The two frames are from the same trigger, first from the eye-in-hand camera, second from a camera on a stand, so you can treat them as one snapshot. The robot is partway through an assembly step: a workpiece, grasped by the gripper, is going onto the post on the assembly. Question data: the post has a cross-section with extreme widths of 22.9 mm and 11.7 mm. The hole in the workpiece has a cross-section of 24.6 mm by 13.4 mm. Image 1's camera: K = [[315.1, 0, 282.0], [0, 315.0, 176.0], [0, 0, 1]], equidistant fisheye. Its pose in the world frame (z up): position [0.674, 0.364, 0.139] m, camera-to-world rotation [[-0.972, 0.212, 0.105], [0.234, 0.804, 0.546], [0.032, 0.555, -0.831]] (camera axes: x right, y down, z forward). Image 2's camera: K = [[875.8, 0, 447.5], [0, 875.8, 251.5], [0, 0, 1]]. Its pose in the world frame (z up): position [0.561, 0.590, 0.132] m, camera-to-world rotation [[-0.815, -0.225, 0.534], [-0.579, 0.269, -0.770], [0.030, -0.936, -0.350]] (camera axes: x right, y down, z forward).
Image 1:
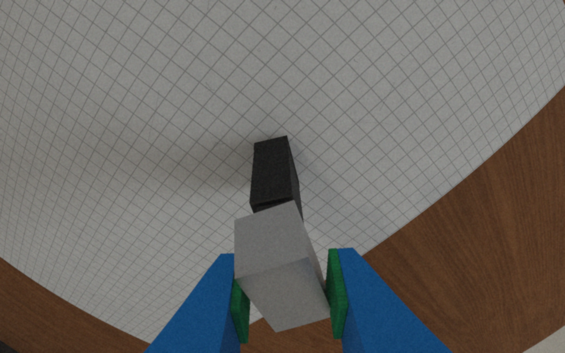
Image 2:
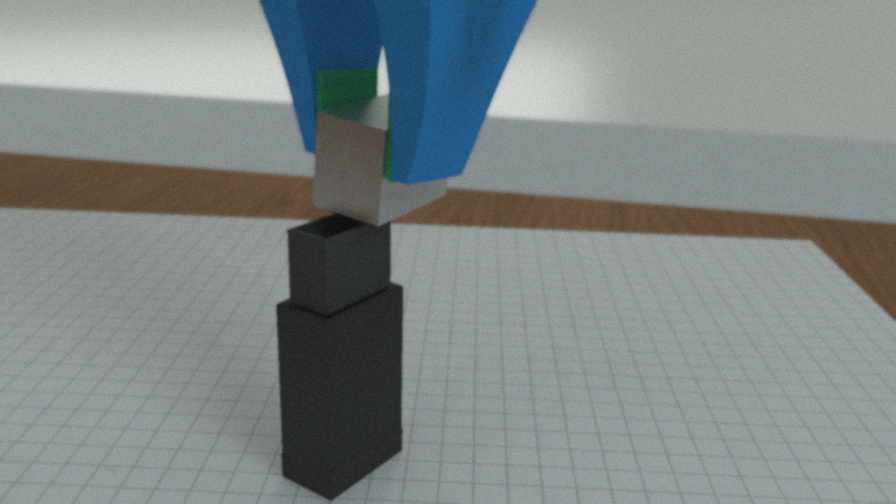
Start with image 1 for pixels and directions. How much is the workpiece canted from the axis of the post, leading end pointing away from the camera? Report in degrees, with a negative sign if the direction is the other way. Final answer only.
1

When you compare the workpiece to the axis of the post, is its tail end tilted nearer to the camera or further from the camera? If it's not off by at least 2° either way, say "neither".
neither

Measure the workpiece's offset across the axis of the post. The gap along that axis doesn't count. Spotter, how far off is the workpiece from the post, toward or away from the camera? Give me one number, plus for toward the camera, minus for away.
+12 mm

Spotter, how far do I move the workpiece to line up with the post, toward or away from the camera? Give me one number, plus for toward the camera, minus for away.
-12 mm

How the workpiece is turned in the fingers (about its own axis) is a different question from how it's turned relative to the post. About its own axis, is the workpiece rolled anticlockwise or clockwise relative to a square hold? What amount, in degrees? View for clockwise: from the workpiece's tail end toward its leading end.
16° anticlockwise

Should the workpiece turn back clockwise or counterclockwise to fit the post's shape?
clockwise

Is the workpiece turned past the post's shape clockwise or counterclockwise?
counterclockwise

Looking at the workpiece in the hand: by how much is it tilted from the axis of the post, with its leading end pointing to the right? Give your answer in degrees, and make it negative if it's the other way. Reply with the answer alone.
-5

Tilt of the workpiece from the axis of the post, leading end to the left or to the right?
Left
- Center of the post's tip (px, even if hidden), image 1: [280, 260]
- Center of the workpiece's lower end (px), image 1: [280, 243]
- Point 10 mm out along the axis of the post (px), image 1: [281, 283]
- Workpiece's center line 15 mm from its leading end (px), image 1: [286, 279]
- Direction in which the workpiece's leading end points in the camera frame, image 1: [-0.12, -0.53, 0.84]
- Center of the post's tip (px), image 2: [340, 222]
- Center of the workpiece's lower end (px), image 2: [381, 200]
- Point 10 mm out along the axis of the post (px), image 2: [340, 181]
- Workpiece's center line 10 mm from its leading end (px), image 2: [384, 160]
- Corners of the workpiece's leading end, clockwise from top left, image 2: [312, 205], [385, 177], [445, 195], [378, 227]
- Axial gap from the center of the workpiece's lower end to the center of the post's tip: 3 mm
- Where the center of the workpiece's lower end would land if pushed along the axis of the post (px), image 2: [381, 212]
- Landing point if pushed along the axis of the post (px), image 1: [279, 236]
